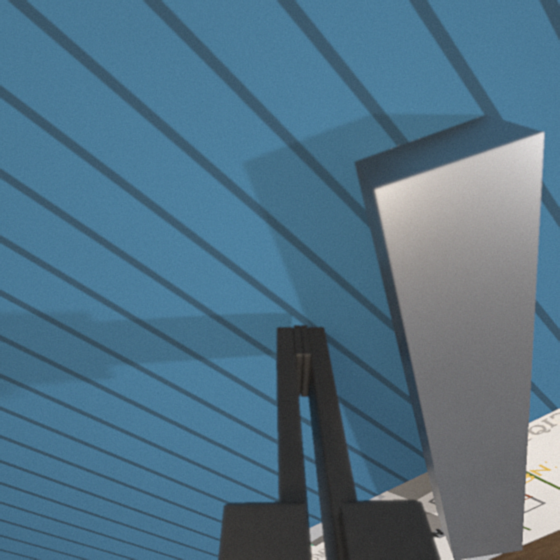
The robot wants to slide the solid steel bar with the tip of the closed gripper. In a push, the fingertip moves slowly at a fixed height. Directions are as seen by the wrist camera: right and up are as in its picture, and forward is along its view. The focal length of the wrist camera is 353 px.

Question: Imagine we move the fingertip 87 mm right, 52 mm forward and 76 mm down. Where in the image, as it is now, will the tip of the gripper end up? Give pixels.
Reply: [464, 476]

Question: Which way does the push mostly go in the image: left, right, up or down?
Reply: right

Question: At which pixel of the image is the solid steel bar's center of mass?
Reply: [464, 416]

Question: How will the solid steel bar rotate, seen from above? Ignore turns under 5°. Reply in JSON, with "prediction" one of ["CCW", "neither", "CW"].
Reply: {"prediction": "CCW"}

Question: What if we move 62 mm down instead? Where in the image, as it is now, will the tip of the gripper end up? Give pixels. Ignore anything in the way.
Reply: [299, 515]

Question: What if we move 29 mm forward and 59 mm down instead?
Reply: [295, 465]
